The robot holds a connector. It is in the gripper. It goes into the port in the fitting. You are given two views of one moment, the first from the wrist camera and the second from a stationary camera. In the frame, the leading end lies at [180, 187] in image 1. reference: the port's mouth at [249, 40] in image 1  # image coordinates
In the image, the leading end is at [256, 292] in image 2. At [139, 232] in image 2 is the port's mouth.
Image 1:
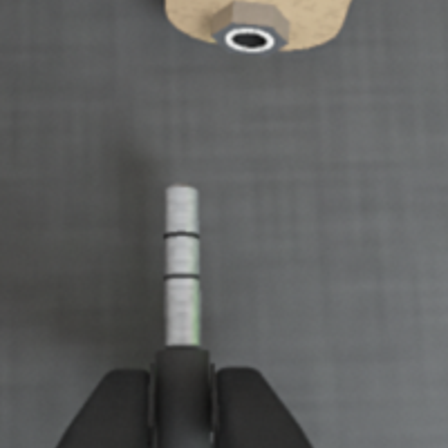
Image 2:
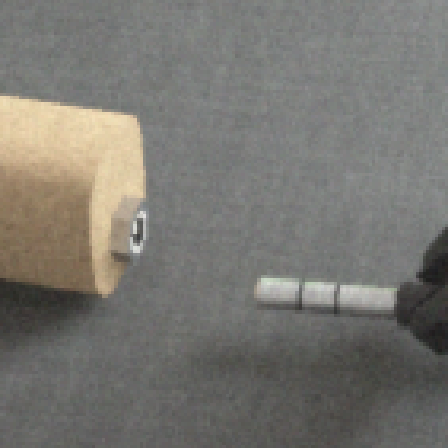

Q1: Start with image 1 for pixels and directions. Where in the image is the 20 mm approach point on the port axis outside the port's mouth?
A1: [240, 143]

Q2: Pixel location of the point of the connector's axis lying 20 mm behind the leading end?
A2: [181, 295]

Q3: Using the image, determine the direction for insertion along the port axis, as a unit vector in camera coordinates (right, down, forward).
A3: [0.09, -0.98, 0.18]

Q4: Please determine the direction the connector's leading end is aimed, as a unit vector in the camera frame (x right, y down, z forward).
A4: [-0.02, -0.98, 0.19]

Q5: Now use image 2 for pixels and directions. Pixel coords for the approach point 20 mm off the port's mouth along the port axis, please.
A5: [229, 246]

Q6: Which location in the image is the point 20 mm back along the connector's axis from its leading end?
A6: [352, 300]

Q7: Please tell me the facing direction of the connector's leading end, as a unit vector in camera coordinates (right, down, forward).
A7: [-0.99, -0.08, 0.12]

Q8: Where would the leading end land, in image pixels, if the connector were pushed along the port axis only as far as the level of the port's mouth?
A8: [124, 270]

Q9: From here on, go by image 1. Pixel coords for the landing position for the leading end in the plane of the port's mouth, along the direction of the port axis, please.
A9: [195, 40]

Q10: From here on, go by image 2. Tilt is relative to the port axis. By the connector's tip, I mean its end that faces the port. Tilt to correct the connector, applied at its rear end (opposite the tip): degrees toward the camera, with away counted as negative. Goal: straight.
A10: 4.3°

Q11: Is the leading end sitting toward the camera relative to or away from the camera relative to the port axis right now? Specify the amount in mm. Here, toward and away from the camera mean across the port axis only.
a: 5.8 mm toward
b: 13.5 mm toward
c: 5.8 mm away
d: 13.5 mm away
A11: a

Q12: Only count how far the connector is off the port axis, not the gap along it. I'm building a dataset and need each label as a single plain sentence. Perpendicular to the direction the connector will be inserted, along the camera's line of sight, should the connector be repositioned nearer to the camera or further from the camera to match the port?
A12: It should be repositioned further from the camera.

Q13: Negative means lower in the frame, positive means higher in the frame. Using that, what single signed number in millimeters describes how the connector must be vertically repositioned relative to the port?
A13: +8.3 mm

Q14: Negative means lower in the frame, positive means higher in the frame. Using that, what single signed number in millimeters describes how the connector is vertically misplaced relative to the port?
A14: -8.3 mm

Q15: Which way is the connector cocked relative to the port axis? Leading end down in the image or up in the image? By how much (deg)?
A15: down, 4.6 deg

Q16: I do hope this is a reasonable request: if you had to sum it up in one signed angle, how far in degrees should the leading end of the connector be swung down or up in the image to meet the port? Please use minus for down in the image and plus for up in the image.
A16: +4.6°

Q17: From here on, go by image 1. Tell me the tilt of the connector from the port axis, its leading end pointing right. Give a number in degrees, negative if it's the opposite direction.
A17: -6.2
